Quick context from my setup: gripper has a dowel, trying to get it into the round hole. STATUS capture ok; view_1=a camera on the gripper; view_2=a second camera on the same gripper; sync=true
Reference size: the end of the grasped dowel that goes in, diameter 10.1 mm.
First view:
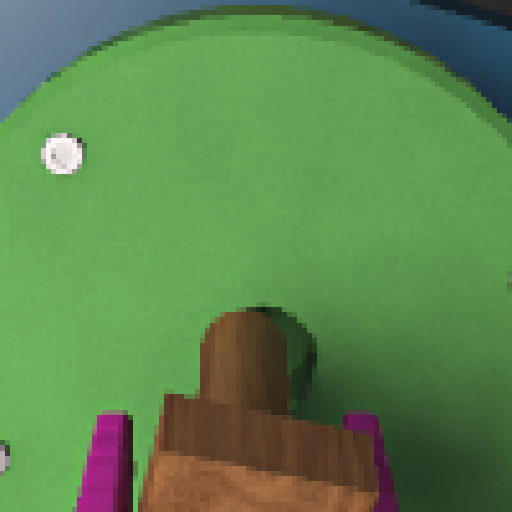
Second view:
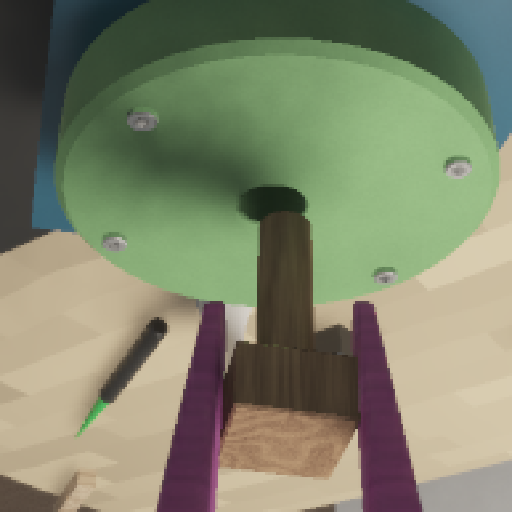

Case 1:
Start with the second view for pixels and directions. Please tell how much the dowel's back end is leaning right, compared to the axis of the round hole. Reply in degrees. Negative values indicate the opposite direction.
-1

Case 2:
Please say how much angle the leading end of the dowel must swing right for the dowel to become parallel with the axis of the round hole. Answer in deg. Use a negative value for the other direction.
-1

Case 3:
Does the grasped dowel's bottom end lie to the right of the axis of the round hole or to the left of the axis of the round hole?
right

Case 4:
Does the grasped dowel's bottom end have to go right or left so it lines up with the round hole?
left

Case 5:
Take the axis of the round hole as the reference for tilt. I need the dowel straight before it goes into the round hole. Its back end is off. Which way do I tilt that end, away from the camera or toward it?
Away from the camera.

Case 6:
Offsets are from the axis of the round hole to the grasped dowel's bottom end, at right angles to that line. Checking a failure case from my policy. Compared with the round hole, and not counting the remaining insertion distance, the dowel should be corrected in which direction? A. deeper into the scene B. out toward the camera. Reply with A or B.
B
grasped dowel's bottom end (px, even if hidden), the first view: (243, 344)
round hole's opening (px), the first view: (263, 360)
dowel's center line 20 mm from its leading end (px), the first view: (243, 425)
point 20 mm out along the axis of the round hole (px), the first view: (262, 414)
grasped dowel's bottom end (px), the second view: (285, 224)
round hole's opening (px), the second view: (272, 206)
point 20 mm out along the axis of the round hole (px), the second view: (273, 299)
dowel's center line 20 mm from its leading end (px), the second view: (285, 308)
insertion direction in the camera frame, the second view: [-0.02, -0.85, 0.53]
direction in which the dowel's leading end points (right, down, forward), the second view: [0.00, -0.76, 0.65]
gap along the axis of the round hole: 2.4 mm
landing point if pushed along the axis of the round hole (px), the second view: (285, 214)
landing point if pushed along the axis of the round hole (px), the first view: (243, 338)

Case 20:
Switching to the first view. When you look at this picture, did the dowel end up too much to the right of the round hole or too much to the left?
left
